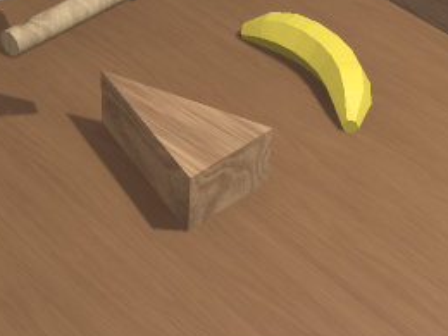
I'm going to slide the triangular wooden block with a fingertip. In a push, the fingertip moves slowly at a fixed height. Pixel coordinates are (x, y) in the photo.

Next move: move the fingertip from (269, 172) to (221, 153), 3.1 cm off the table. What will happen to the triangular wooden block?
It slides along with almost no turn.
